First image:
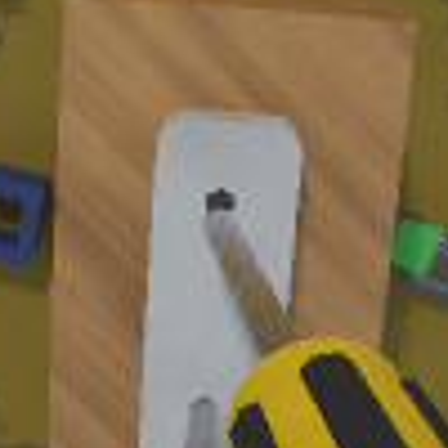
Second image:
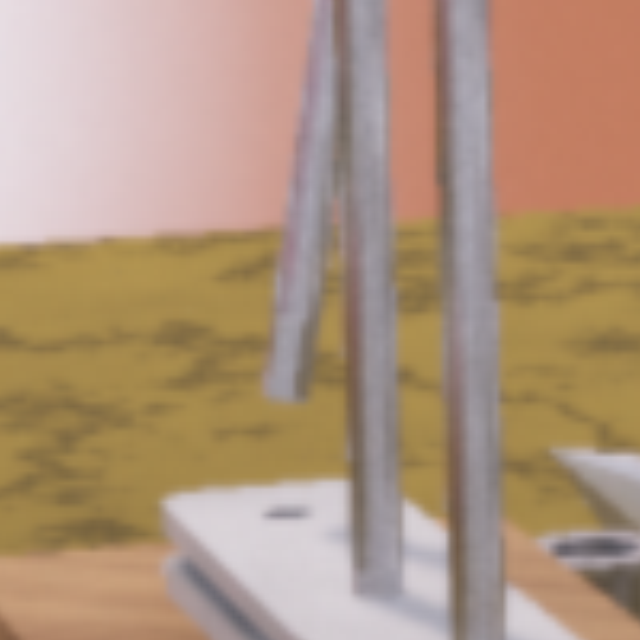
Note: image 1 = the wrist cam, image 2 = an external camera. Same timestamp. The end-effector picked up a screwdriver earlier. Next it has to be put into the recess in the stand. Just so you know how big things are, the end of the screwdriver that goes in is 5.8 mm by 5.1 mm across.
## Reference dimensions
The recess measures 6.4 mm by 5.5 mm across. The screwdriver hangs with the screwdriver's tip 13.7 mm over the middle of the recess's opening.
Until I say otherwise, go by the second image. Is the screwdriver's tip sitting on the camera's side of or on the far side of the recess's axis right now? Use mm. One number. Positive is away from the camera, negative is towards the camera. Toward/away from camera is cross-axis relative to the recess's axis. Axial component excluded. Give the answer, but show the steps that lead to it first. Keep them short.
The second image: tip at x=284, y=398, recess at x=288, y=513
The first image: tip at x=217, y=223, recess at x=220, y=204
Let g be the gap along the axis, d the offset away from the second image's camera, and s the offset to the right in the second image
s ≈ 0.0 mm
In the second image it looks 13.4 mm out along the axis: 0.98 g + 0.22 d = 13.4
In the first image it looks 3.4 mm out along the axis: 0.25 g - 0.95 d + 0.16 s = 3.4
Solving: g = 13.7 mm, d = 0.0 mm
=> 0.0
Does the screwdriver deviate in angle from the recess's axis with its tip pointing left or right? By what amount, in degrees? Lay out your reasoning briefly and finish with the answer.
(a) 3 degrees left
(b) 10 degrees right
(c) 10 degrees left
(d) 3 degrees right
Tip at x=284, y=398
30 mm back along its center line: x=319, y=145
If it were straight, that would be at x=276, y=144
The difference has a component of 43.2 px right
At about 8.64 px/mm, that's 43.2 / 8.64 = 5.0 mm
Its back end leans asin(5.0 / 30) = 10° that way, so its tip points left
=> c
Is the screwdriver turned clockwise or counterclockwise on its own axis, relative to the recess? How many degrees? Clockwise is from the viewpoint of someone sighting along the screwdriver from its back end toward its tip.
Unclear from this view: somewhere between 10 degrees clockwise and 26 degrees counterclockwise. A closer look or another angle would help.
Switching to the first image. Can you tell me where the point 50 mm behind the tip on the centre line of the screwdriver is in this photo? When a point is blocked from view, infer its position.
x=267, y=321
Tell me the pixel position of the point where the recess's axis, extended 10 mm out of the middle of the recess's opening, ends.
x=218, y=217
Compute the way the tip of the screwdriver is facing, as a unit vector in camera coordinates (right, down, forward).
[-0.14, -0.27, 0.95]
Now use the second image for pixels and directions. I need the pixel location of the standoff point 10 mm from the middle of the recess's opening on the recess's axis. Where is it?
x=286, y=430
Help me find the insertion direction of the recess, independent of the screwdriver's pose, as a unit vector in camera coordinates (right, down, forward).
[0.02, 0.98, 0.17]
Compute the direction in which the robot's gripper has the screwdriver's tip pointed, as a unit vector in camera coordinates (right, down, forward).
[-0.14, 0.98, 0.12]
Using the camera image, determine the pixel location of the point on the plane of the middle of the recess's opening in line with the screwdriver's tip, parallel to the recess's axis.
x=288, y=513
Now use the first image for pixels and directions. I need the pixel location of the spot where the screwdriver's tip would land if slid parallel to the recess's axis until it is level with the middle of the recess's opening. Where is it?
x=220, y=203
